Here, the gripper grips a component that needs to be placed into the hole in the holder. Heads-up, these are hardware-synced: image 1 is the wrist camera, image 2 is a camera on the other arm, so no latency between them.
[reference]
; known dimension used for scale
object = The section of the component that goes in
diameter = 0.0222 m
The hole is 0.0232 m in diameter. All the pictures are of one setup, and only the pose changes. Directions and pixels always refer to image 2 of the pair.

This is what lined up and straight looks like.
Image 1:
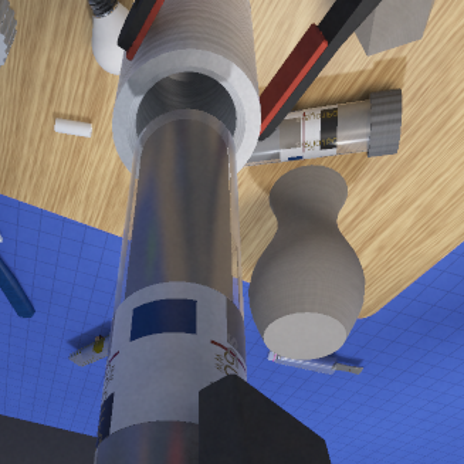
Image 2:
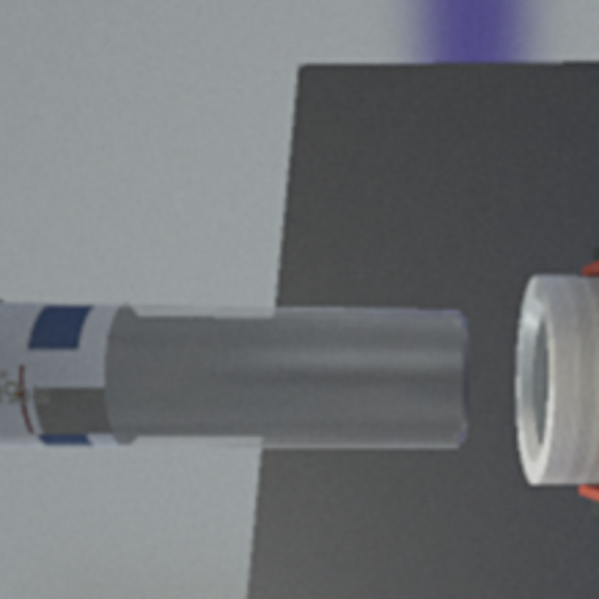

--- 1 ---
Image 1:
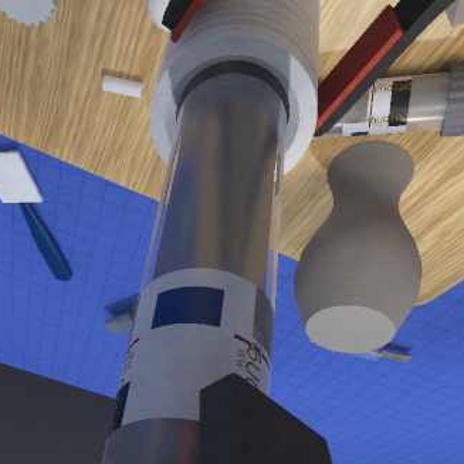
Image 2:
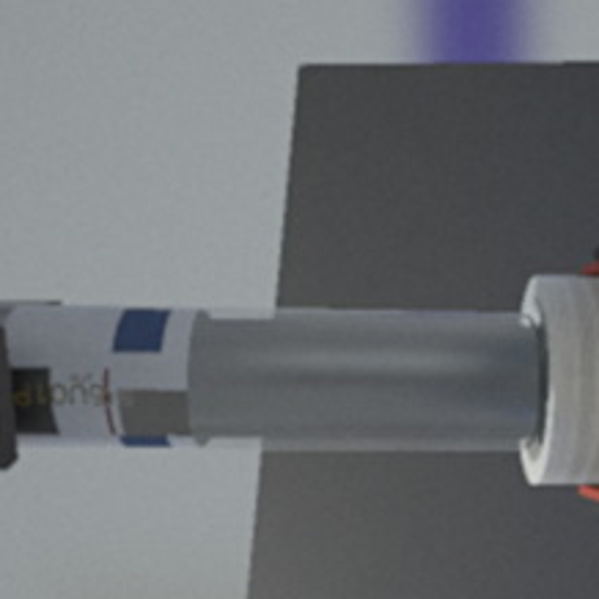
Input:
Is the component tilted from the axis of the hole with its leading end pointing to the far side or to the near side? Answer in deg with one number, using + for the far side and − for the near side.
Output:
0
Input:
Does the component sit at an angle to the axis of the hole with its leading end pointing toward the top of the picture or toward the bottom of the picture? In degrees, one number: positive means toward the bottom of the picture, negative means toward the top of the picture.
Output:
0
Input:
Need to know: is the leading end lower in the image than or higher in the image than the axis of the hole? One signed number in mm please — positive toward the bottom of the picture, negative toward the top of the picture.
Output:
0
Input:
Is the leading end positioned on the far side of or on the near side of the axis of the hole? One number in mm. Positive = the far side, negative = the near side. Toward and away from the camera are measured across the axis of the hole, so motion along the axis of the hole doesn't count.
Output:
0
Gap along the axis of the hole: 0 mm

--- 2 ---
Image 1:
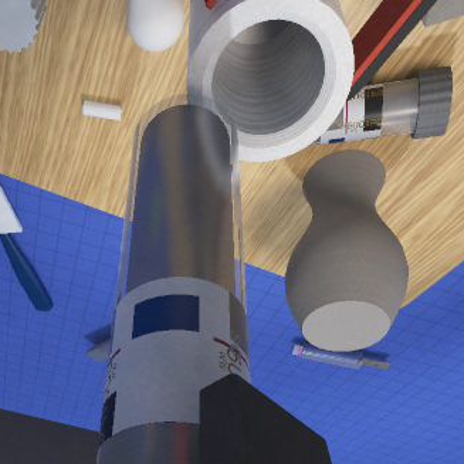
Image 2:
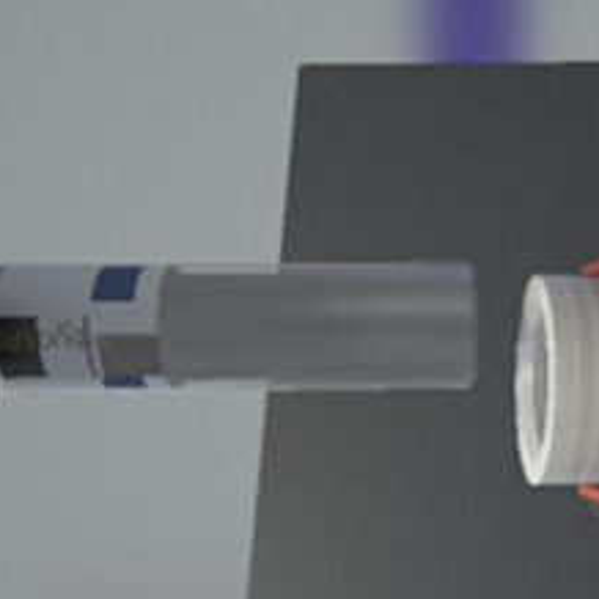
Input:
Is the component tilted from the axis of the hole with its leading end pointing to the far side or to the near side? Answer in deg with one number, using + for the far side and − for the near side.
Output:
-2
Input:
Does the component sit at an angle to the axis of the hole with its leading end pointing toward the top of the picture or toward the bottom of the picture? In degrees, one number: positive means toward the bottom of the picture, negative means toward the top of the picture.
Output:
-1
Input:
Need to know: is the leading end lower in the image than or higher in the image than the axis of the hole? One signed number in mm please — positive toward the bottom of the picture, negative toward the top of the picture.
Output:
-9
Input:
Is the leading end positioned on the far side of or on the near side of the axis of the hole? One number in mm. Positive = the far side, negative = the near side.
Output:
16
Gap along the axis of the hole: 8 mm

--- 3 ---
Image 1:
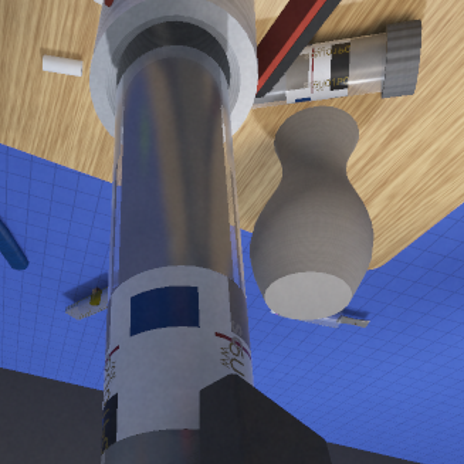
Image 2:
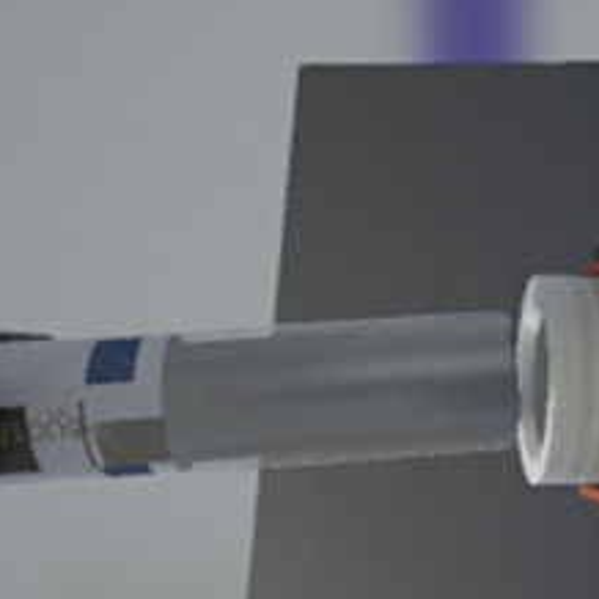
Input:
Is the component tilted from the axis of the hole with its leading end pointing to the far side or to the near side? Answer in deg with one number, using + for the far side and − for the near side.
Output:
-1
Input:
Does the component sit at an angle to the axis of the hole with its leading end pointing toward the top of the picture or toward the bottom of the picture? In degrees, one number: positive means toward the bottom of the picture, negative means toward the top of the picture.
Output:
-5
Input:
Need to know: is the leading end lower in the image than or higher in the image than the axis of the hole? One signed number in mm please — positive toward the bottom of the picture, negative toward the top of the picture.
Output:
0
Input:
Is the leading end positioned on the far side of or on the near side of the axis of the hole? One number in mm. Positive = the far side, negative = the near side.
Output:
0
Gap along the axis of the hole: 4 mm

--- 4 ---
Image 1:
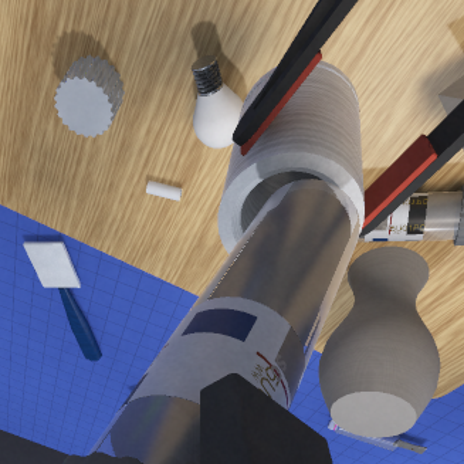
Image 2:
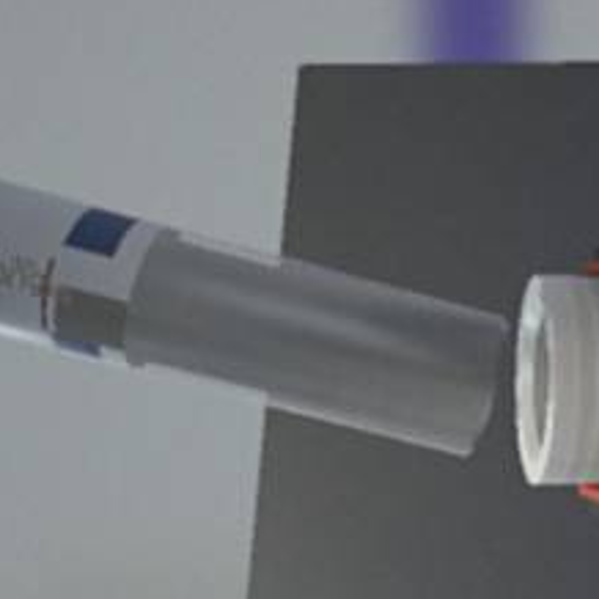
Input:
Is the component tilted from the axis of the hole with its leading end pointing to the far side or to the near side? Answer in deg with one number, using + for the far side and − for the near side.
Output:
-1
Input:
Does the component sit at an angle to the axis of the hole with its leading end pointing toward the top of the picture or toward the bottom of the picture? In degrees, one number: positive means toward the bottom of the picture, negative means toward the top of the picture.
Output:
14
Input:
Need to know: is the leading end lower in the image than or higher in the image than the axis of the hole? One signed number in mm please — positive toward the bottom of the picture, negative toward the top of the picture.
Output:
1
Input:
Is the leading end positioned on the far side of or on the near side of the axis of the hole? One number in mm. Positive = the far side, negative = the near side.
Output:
-5
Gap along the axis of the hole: 8 mm
